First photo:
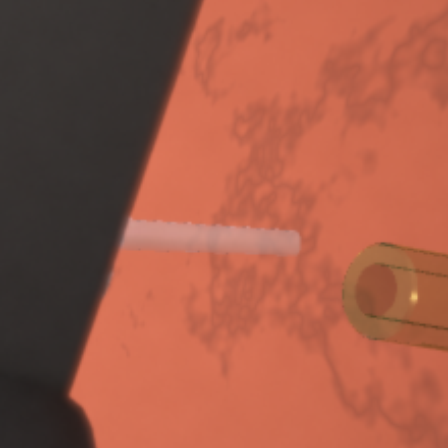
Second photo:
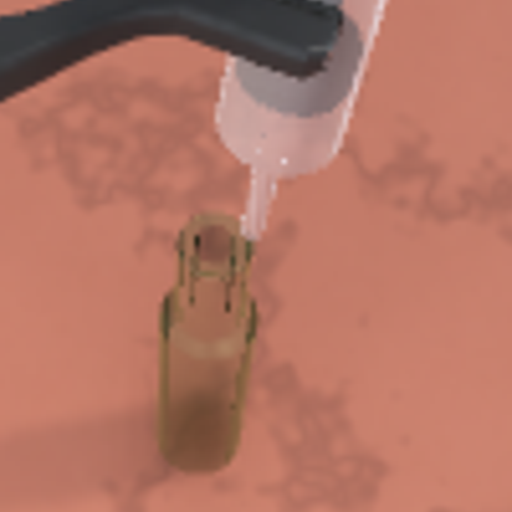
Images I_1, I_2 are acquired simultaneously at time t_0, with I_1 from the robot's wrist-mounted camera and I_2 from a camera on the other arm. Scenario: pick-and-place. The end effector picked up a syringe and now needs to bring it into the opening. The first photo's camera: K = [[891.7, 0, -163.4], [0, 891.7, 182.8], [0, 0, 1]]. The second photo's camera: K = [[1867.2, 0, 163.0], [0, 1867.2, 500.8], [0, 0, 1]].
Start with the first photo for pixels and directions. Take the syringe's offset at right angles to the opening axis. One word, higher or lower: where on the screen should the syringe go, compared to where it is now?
lower
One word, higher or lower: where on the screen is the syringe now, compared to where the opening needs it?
higher
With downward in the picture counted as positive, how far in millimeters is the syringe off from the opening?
-3.9 mm
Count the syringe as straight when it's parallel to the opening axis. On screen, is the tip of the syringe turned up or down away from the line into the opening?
up
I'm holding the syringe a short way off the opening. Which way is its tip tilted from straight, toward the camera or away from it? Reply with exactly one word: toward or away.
toward
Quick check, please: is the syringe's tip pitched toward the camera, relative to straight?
Yes
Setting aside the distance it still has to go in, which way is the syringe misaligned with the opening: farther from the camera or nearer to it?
Farther
